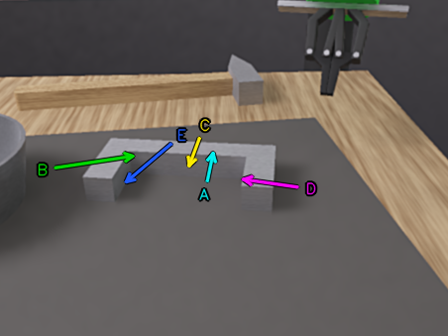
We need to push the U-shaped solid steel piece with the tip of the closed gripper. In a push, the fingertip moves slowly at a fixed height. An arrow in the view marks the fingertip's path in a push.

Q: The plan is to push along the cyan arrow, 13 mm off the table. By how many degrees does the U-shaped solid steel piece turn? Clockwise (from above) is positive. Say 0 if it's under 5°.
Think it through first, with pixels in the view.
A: The push goes from [207, 181] to [213, 153].
In the view, it goes mostly up.
The center of mass is at [186, 166].
The push's line passes right of the center of mass.
Pushing up, right of the center of mass, turns it counterclockwise.
Answer: -21
